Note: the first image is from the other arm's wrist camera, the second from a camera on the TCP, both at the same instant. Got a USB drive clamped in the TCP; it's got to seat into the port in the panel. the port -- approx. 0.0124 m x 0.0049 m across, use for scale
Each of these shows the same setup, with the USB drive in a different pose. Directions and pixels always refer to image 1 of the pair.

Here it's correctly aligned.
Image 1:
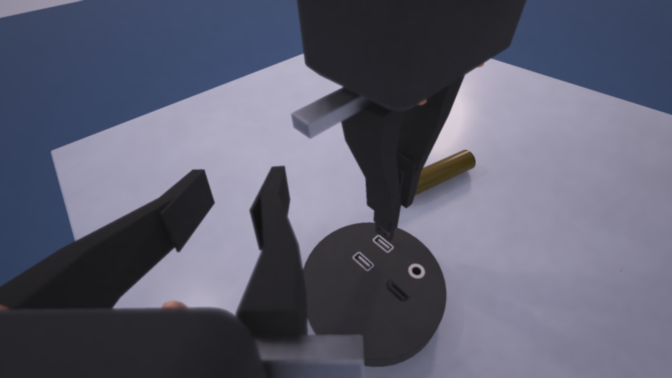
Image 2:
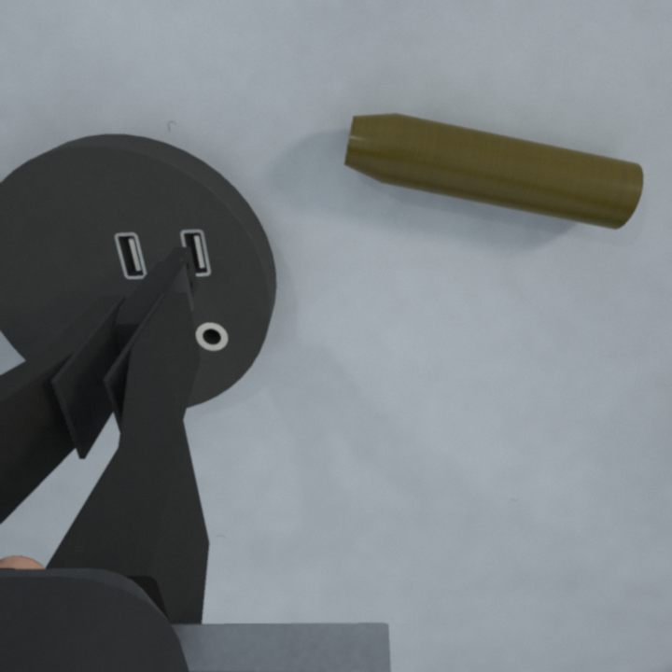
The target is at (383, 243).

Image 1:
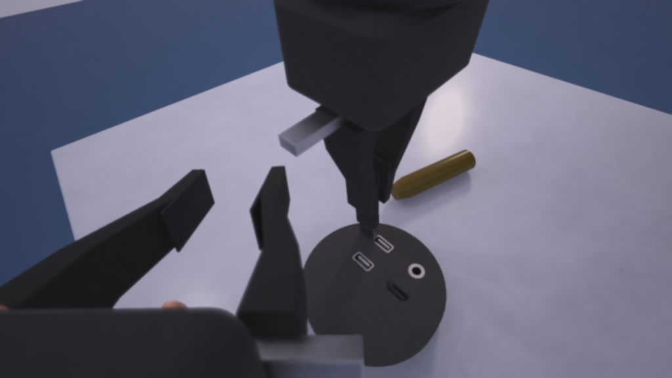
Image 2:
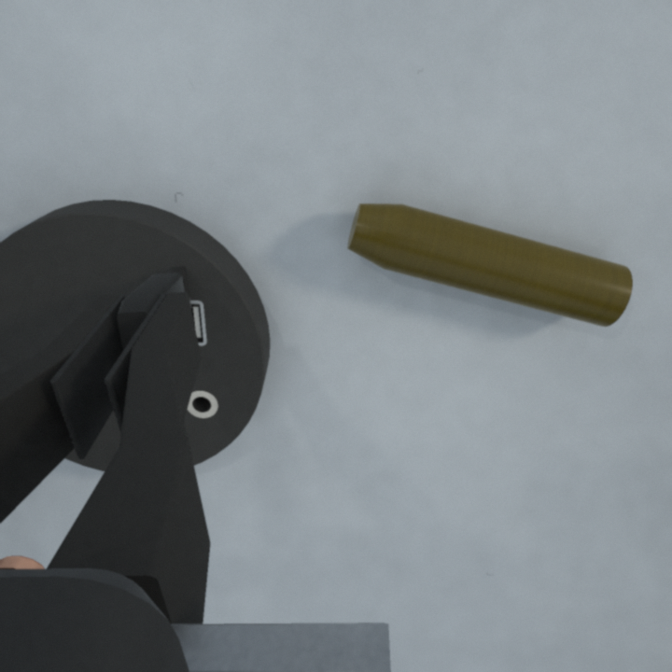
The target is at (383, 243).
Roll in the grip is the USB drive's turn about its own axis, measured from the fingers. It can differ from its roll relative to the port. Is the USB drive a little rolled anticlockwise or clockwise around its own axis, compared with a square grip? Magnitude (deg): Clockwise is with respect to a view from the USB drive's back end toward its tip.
0°

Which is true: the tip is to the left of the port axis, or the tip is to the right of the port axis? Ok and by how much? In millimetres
Left, 10 mm

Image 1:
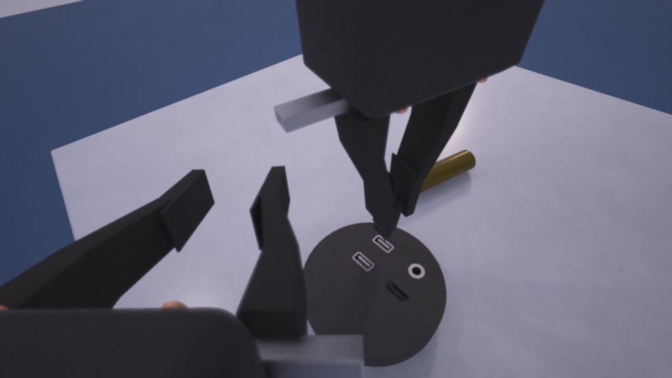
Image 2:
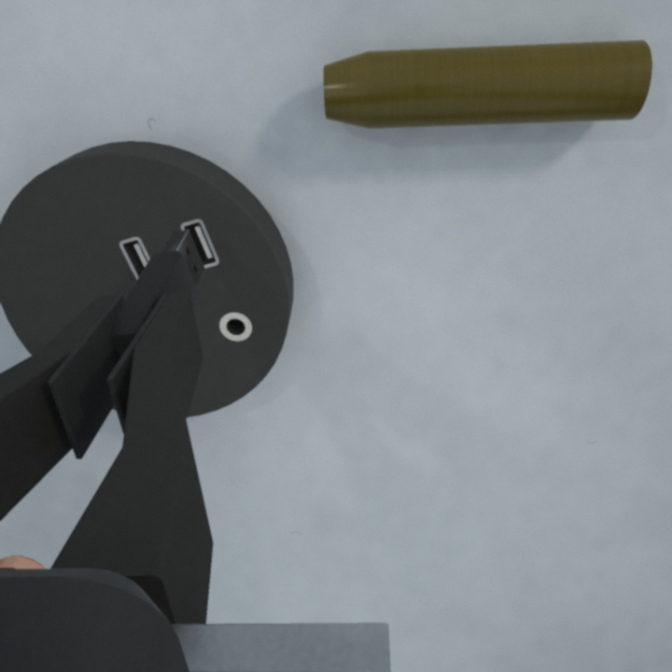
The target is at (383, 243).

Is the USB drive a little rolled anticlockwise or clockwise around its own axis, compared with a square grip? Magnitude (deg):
Anticlockwise, 9°

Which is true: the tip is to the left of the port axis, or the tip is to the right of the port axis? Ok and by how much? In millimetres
Left, 2 mm
